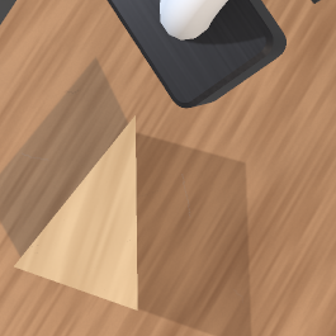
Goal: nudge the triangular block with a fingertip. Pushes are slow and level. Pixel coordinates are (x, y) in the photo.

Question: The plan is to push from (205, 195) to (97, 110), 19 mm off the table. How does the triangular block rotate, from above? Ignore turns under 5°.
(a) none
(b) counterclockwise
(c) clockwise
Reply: b
